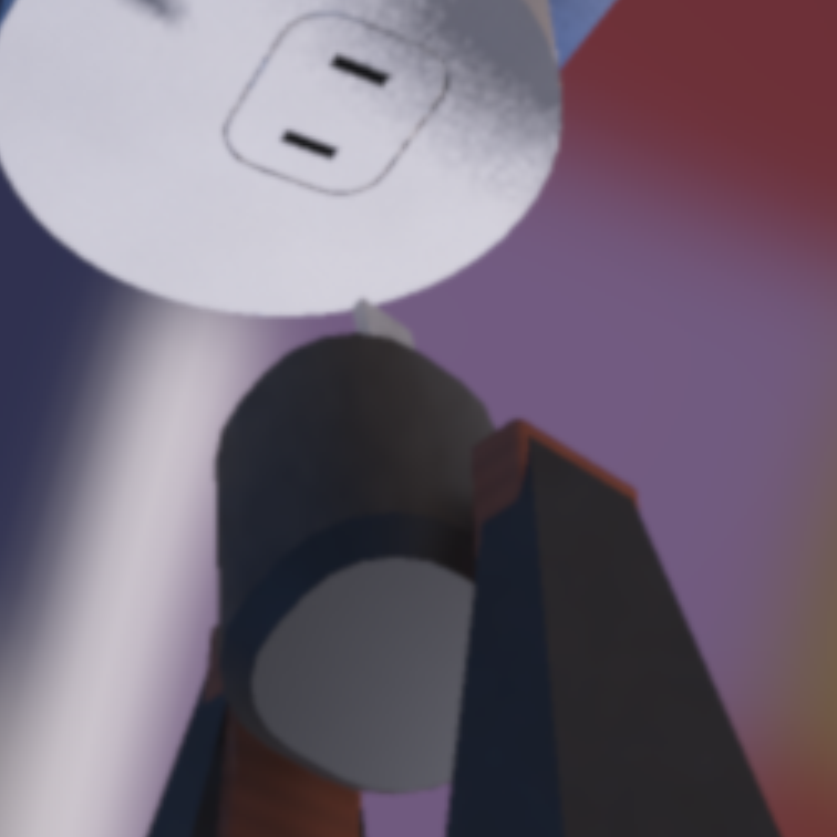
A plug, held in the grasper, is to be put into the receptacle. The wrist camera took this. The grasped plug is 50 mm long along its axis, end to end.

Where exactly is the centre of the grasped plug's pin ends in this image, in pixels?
[340, 363]

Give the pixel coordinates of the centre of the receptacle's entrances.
[334, 108]

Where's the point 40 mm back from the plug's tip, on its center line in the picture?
[383, 598]

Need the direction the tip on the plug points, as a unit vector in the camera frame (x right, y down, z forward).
[-0.10, -0.41, 0.90]

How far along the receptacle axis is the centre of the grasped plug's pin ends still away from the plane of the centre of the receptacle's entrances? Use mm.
36 mm

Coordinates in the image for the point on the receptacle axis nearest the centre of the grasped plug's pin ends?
[335, 351]

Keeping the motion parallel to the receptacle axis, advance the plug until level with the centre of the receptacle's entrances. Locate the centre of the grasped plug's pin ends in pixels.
[338, 120]

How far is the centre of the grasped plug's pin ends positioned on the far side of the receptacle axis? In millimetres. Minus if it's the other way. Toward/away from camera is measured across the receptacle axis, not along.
+2

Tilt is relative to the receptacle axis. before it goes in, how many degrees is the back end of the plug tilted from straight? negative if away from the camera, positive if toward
+24°

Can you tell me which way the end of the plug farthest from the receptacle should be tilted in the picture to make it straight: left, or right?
Left

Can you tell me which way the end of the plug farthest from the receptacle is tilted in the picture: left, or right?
Right

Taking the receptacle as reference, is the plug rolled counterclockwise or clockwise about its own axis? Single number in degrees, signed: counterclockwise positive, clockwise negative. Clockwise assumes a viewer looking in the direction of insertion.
-13

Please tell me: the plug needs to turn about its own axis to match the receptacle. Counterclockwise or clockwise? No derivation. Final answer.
Counterclockwise

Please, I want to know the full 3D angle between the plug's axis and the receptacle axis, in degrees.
25 deg

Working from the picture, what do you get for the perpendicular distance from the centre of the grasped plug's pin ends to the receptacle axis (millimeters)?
2 mm
